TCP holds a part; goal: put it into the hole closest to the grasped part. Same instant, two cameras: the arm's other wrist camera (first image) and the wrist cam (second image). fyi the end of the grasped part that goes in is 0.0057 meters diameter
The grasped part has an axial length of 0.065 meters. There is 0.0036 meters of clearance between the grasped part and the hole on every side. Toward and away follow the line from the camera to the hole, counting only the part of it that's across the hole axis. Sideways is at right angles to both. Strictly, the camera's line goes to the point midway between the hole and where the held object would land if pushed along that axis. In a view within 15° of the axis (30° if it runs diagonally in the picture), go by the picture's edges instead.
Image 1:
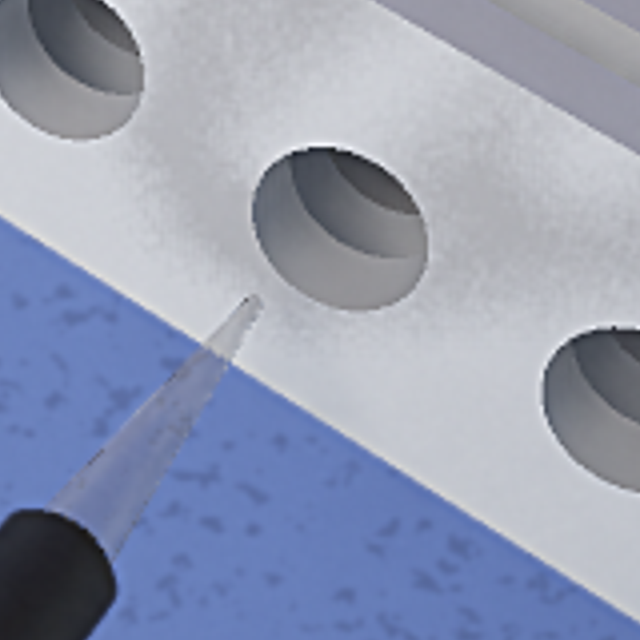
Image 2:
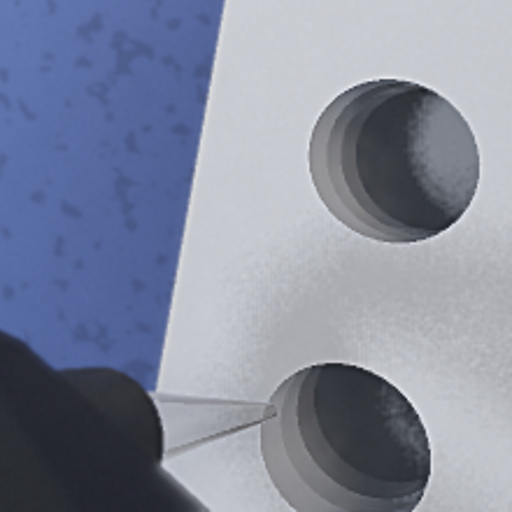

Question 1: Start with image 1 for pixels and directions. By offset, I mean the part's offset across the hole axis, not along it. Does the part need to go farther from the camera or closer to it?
Closer to the camera, by 5.1 mm.
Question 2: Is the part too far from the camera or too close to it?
Too far from the camera, by 5.1 mm.
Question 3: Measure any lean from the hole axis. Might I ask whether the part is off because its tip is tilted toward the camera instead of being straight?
Yes
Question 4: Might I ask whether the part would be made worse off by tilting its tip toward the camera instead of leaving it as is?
Yes
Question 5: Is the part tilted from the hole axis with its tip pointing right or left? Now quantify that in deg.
Right, 1°
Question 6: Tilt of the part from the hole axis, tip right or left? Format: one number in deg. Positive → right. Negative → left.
1
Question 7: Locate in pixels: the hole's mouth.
(339, 229)
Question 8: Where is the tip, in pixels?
(255, 301)
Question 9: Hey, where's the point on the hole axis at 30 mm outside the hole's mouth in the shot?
(173, 462)
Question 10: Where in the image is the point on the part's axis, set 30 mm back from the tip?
(37, 590)
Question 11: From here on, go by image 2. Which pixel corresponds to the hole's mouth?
(343, 447)
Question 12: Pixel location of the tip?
(270, 410)
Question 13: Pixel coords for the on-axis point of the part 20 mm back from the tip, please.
(155, 426)
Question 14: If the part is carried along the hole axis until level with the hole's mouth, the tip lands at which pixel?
(285, 400)
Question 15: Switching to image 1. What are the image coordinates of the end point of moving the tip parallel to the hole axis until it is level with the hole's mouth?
(284, 262)
